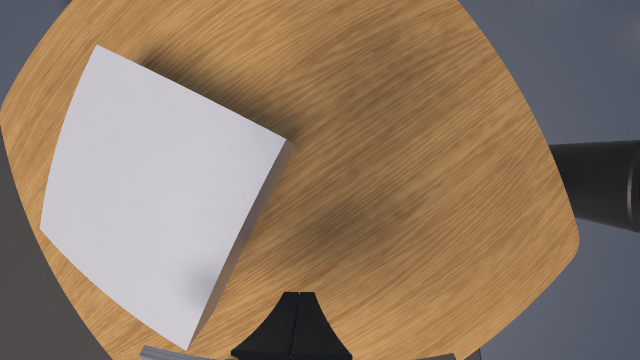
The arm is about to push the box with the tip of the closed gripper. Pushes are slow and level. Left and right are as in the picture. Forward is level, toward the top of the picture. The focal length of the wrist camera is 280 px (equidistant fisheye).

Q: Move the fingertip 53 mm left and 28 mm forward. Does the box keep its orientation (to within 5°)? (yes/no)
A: yes

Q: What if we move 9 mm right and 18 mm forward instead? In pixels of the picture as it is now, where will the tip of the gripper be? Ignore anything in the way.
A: (320, 259)

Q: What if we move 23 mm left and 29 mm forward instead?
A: (246, 235)

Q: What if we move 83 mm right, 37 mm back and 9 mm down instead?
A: (450, 337)

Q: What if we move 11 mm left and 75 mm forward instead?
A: (270, 127)

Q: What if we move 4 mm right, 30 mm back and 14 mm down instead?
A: (309, 333)

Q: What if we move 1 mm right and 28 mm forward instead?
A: (301, 237)
